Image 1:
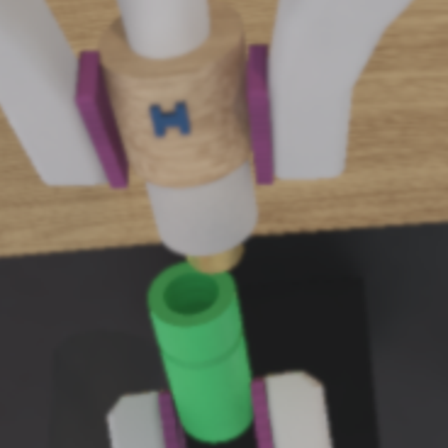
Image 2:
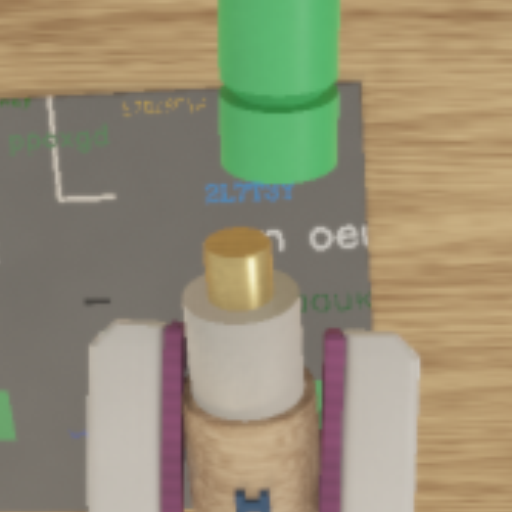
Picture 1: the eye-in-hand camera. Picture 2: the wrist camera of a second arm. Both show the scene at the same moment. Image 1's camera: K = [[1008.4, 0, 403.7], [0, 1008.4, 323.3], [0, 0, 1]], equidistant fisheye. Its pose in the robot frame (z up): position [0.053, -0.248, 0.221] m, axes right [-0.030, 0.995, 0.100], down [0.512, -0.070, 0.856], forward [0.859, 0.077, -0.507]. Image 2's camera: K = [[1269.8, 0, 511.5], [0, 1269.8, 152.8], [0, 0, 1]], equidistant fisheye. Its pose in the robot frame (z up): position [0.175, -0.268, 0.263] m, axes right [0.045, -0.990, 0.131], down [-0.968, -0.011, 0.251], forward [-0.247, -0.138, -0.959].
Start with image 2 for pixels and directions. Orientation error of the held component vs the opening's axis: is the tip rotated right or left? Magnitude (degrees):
2 deg left
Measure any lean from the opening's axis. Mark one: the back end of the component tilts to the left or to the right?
right
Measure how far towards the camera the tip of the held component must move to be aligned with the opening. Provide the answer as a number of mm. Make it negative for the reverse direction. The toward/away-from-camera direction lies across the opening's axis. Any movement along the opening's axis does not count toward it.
-1
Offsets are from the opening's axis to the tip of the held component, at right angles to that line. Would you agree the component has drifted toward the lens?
Yes
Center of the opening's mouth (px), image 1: (191, 293)
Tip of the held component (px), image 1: (215, 253)
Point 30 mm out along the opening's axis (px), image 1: (147, 75)
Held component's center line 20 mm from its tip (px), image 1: (183, 104)
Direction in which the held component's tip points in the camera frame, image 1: [0.02, 0.64, 0.77]
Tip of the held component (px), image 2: (237, 242)
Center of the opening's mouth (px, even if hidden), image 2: (278, 159)
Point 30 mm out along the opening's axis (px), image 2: (285, 446)
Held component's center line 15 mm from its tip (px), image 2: (248, 386)
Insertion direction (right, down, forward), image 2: [0.07, -0.92, -0.40]
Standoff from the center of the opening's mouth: 7 mm
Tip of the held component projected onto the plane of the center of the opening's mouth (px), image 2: (234, 164)
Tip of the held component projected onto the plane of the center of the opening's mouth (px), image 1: (223, 299)
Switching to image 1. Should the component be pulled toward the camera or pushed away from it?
pushed
